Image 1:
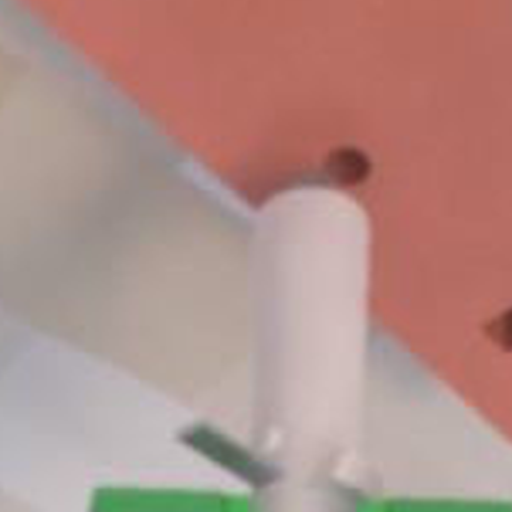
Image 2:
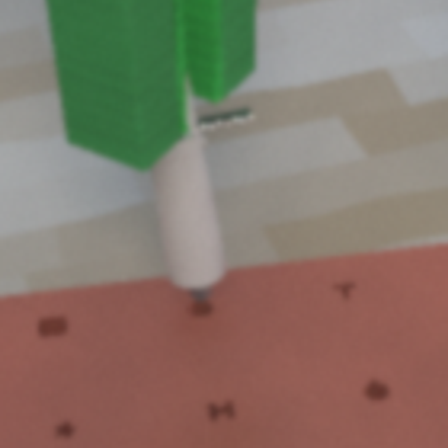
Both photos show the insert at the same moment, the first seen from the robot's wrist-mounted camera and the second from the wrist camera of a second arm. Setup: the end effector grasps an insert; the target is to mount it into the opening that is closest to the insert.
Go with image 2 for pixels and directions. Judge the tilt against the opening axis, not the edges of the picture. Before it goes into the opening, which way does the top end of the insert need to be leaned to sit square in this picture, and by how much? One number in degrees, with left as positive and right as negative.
-6.4°
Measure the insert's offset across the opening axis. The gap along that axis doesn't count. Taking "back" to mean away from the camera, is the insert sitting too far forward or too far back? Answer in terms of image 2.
too far back
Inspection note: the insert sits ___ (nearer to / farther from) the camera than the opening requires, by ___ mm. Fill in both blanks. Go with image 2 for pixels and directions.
Farther from, 3 mm
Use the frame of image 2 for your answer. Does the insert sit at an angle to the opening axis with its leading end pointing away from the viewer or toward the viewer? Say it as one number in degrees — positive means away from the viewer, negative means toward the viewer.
-2.6
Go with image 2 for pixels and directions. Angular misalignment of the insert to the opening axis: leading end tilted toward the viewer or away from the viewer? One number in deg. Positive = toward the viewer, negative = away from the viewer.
+2.6
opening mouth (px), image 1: [346, 167]
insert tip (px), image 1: [312, 182]
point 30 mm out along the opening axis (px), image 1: [334, 437]
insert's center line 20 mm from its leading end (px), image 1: [308, 374]
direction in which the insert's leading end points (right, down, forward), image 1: [0.01, -0.87, 0.50]
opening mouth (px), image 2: [199, 308]
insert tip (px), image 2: [201, 294]
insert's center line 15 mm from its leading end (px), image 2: [188, 219]
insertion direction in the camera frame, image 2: [0.05, 0.70, 0.72]
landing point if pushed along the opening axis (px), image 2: [201, 295]
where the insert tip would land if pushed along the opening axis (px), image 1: [312, 180]
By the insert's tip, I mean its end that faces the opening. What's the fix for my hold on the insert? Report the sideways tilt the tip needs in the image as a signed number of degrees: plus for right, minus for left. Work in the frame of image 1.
1.7°
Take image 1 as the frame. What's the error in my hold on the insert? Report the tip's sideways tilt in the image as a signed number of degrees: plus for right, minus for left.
-1.7°
